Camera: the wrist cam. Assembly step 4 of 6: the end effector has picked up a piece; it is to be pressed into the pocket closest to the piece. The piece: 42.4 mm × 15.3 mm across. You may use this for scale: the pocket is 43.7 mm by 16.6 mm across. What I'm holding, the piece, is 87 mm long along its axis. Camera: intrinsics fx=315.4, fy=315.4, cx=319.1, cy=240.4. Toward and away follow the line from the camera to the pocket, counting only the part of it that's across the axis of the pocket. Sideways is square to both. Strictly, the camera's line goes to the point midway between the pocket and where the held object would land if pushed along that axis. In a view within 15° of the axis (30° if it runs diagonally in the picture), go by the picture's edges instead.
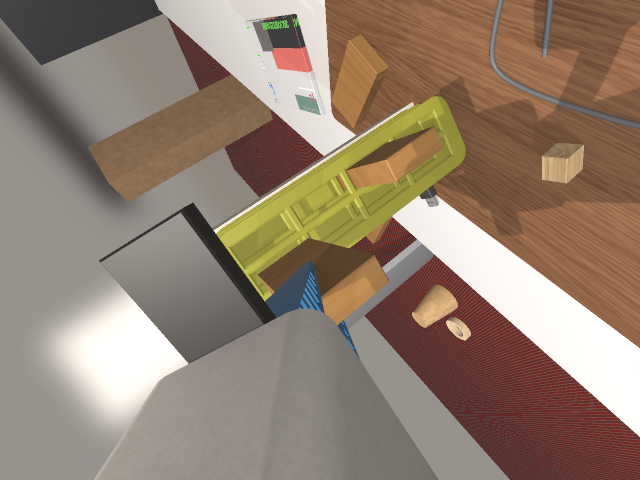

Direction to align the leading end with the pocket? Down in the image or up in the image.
down

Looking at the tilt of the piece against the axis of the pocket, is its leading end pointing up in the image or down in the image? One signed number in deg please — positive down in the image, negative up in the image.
0
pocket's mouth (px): (283, 265)
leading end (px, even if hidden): (289, 264)
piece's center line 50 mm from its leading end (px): (315, 279)
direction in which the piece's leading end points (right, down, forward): [-0.37, -0.09, 0.92]
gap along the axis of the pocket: 7.3 mm
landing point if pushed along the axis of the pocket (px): (286, 263)
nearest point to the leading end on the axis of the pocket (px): (286, 266)
